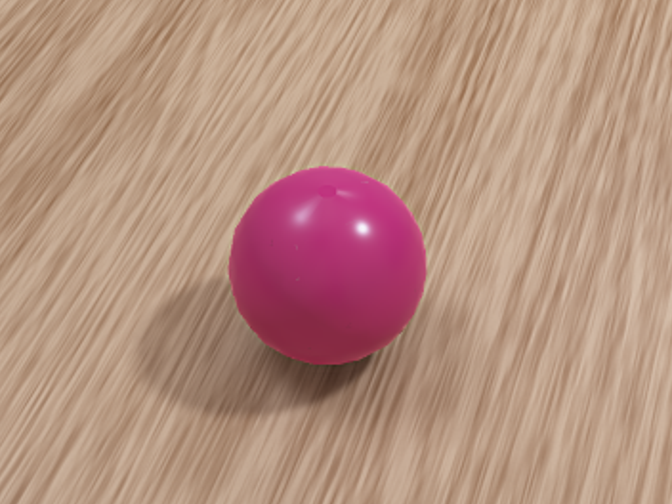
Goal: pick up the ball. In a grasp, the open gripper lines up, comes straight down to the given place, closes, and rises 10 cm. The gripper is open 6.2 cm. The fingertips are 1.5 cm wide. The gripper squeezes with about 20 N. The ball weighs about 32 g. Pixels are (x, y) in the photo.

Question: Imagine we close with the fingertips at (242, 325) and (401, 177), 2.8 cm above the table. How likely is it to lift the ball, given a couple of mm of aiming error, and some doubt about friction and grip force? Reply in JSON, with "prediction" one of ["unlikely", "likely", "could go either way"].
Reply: {"prediction": "likely"}
